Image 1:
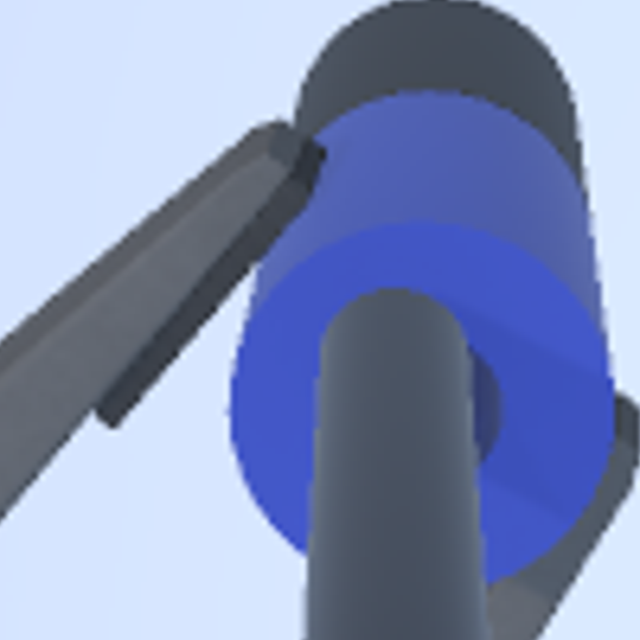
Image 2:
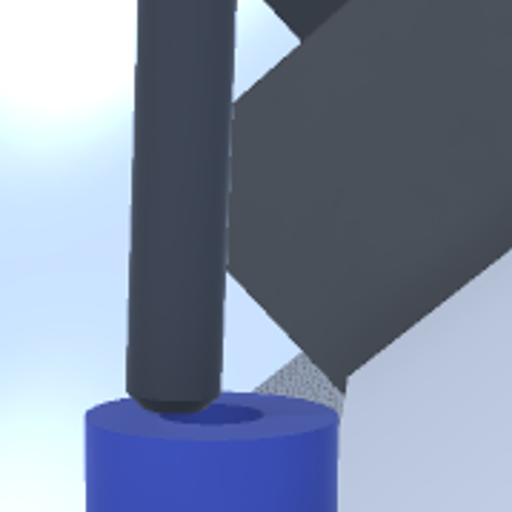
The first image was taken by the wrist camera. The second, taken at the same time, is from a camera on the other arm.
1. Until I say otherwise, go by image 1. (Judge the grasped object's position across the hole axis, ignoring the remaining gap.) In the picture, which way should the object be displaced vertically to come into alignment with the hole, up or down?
Down

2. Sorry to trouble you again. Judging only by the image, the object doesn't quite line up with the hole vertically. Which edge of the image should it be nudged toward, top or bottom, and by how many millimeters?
Bottom, 2.9 mm

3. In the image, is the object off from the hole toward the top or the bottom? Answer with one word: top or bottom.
top

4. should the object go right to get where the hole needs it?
yes

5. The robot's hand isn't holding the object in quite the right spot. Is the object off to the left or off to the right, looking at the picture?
It's off to the left.

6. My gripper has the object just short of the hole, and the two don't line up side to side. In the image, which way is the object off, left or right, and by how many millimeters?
Left, 1.3 mm

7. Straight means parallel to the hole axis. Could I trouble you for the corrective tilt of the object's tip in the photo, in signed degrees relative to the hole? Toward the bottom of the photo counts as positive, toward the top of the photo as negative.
+1.9°

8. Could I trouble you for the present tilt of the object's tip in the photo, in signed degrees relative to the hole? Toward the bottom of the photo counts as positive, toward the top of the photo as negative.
-1.9°
